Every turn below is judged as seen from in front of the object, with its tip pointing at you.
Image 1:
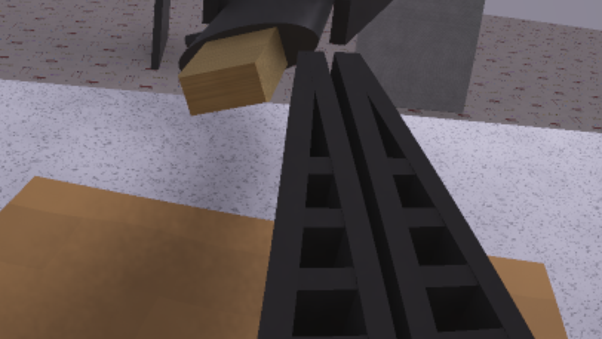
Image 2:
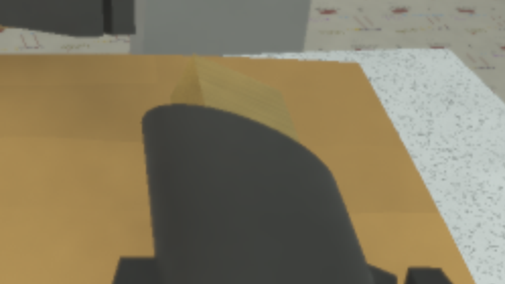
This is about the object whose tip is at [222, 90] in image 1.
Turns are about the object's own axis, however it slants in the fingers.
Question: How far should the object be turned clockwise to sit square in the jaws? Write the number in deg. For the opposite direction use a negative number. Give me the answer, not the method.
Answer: 21.4
